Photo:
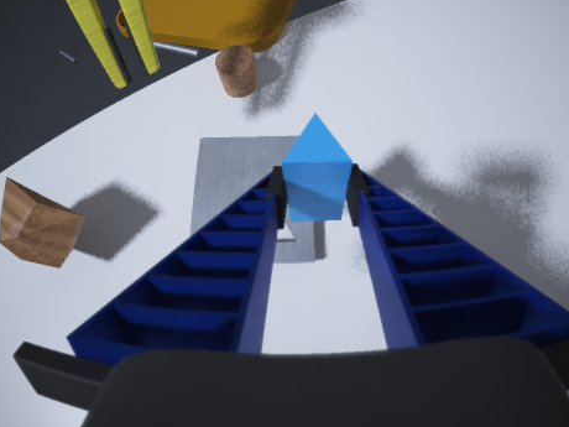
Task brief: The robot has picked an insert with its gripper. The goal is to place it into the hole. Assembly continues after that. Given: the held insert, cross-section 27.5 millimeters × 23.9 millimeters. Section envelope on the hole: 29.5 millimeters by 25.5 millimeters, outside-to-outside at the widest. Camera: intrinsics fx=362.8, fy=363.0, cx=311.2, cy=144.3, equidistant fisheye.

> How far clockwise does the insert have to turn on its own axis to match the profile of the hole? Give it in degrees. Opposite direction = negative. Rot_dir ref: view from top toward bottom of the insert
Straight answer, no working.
-1
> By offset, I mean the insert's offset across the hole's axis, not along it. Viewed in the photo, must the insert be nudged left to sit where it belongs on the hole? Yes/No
Yes
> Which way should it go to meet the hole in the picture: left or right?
Left
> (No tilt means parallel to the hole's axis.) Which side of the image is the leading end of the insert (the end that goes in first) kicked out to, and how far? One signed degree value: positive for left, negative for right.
-2°
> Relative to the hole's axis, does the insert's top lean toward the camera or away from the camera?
away
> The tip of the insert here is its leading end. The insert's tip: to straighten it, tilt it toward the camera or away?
Away, by 2°.
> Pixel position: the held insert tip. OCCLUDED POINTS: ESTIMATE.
(315, 207)
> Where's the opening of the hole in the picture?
(274, 228)
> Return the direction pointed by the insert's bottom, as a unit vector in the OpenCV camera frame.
[0.00, 0.53, 0.85]
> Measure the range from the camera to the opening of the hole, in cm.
24.4 cm
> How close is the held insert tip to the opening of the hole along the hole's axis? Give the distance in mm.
Unclear at this size: probably 27 to 52 mm. A closer look would settle it.
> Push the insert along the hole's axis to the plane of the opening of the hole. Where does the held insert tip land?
(312, 229)
